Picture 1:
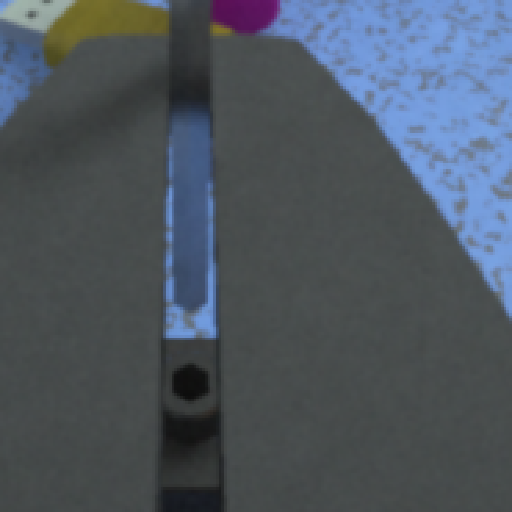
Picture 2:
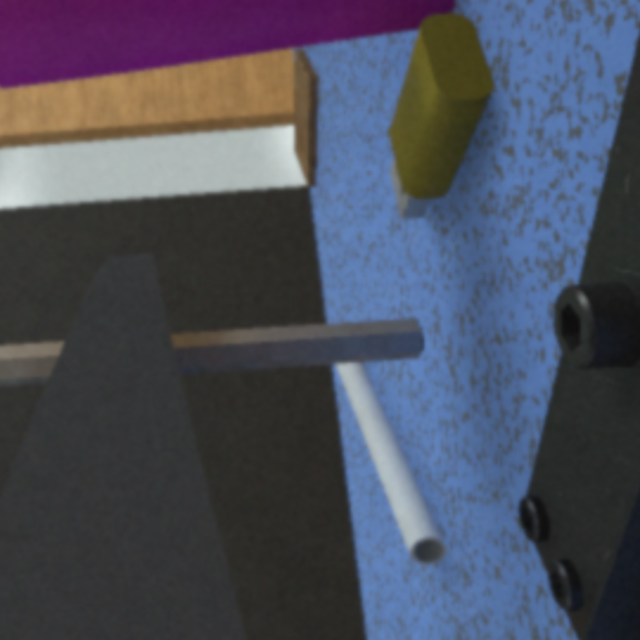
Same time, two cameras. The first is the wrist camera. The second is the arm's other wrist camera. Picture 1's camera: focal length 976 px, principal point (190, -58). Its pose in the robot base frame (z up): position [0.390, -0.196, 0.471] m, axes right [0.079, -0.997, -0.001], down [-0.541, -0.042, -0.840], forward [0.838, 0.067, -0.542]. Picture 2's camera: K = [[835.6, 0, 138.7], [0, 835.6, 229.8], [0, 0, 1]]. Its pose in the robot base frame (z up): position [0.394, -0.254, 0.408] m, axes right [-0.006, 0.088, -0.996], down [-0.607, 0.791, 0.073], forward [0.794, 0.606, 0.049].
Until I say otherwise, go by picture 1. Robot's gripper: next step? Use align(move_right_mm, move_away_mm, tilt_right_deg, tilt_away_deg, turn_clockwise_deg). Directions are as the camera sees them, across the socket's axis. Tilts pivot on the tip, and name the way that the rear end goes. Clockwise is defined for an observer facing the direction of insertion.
align(0.0, 0.1, 0, 0, 0)
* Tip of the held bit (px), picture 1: (190, 297)
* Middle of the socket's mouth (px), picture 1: (190, 382)
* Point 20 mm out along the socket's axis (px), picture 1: (190, 265)
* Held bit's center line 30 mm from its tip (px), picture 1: (190, 78)
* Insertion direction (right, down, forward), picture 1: [0.00, 0.84, 0.54]
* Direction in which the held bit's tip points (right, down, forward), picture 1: [0.00, 0.84, 0.54]
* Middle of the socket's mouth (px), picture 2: (570, 327)
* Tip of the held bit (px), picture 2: (419, 338)
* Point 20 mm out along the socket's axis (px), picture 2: (371, 340)
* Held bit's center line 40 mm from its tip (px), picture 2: (31, 363)
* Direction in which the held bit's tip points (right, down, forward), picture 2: [1.00, -0.07, -0.05]
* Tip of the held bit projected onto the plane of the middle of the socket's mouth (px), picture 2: (570, 328)
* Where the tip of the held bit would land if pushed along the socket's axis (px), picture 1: (190, 383)
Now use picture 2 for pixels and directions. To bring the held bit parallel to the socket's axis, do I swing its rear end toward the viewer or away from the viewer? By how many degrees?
0 degrees
